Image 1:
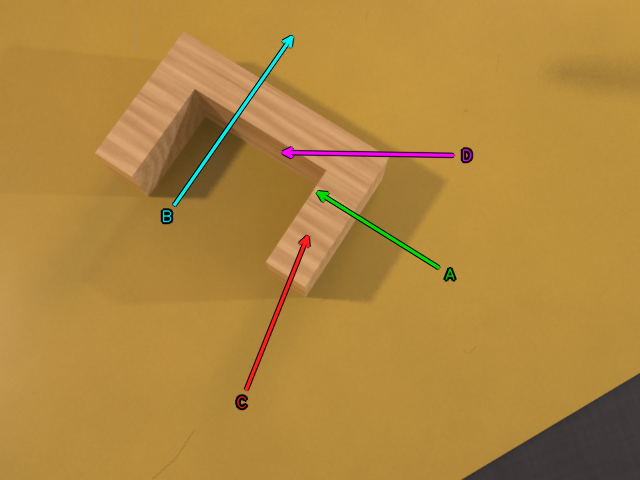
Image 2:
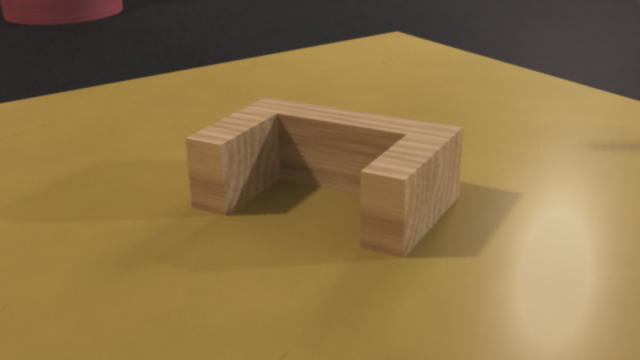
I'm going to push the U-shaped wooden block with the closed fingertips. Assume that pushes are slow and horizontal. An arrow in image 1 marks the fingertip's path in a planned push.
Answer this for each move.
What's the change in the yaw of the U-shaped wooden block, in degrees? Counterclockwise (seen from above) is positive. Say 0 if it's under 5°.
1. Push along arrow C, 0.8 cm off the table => 17
